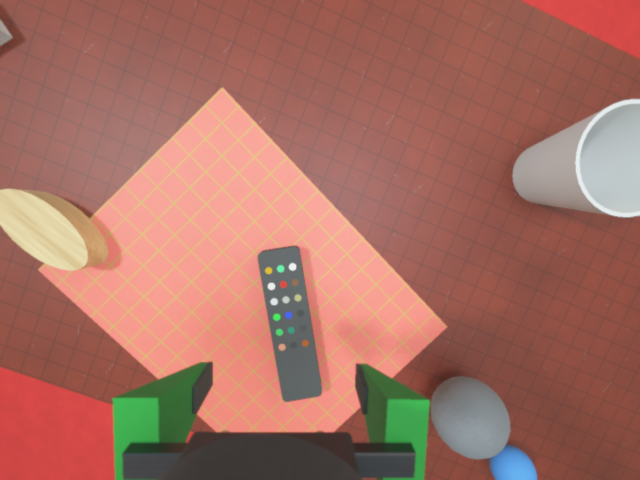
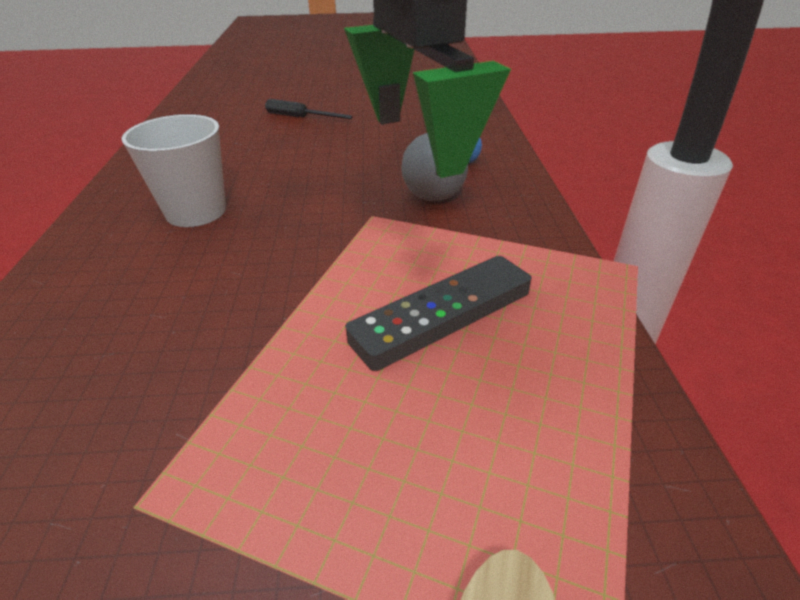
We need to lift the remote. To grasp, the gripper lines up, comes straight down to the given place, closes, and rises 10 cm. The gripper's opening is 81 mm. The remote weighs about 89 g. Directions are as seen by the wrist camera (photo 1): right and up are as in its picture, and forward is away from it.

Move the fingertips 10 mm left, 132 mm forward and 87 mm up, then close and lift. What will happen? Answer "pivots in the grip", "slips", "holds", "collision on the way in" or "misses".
misses

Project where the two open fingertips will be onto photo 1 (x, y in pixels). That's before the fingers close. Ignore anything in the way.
[249, 228] and [329, 231]

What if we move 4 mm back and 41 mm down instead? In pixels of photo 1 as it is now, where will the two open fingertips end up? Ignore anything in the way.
[210, 450] and [355, 450]

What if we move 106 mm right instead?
[400, 373] and [538, 374]
